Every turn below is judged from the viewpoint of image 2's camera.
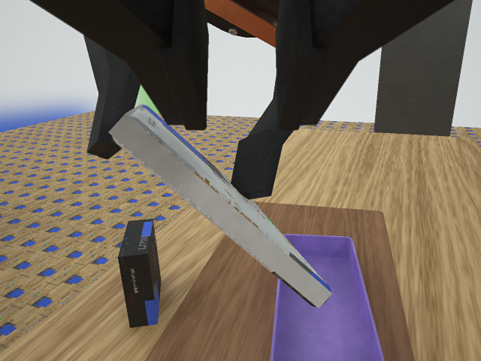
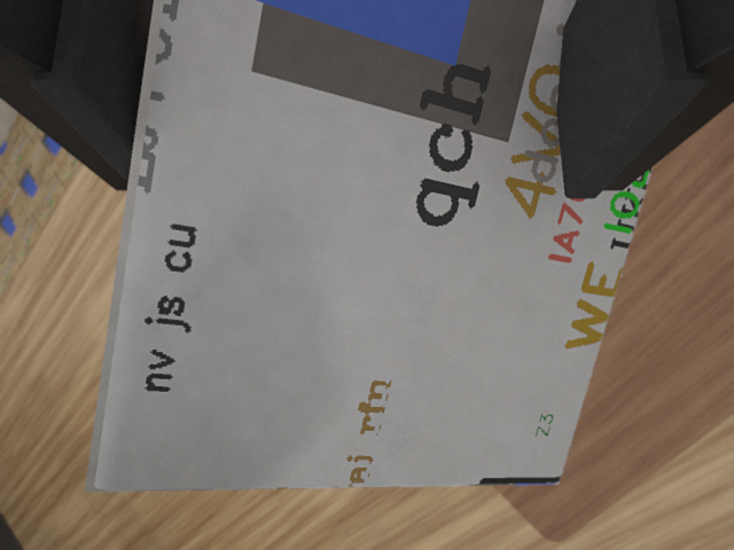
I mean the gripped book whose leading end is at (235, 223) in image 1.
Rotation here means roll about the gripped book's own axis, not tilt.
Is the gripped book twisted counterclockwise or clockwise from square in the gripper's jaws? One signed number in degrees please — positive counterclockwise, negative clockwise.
21
